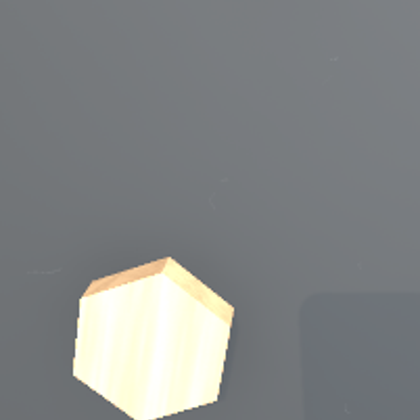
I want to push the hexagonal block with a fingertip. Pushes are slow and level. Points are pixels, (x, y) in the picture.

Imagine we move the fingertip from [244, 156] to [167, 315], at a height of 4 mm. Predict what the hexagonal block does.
It slides along with almost no turn.

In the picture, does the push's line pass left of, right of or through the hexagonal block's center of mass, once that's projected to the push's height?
Through it

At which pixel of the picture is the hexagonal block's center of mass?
[154, 341]
